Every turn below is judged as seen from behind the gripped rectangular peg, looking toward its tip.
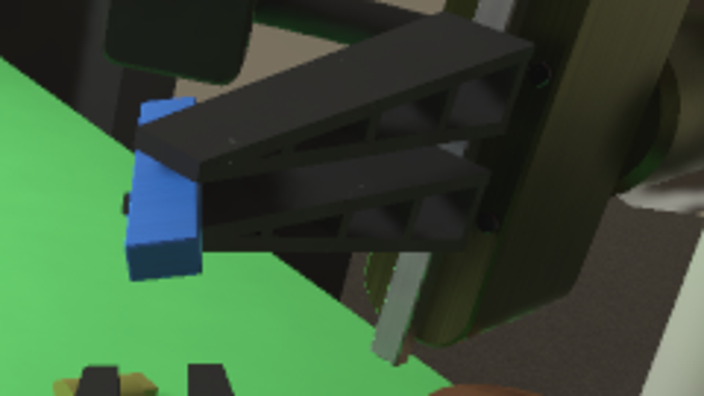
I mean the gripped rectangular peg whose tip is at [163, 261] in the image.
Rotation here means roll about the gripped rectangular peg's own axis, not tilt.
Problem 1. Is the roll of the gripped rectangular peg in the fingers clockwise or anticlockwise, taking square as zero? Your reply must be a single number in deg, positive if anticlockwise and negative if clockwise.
-18
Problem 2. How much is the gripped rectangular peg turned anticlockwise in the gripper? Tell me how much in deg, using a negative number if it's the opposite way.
-18
